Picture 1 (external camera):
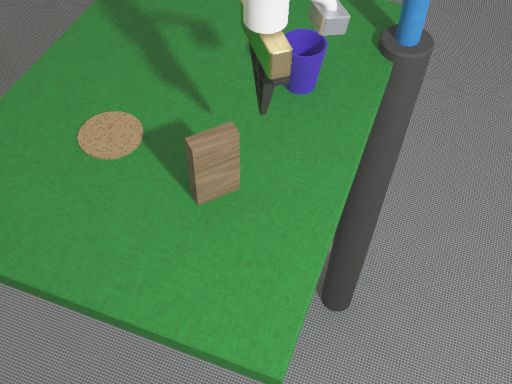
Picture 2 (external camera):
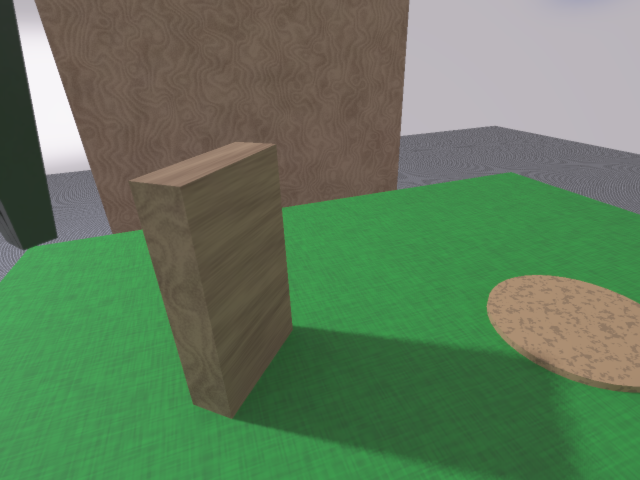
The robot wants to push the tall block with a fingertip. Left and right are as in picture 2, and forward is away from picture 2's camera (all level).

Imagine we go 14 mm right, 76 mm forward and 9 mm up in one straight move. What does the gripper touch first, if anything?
Nothing
